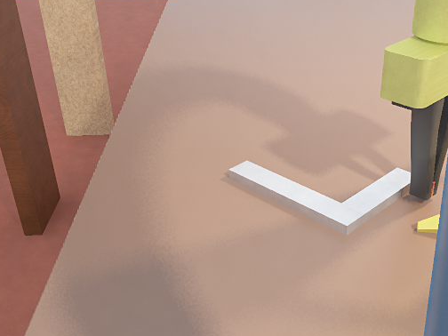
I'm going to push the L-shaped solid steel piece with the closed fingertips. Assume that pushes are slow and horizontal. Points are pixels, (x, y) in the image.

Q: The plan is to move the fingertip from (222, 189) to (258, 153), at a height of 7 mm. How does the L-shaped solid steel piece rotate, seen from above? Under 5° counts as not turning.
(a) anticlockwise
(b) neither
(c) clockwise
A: c
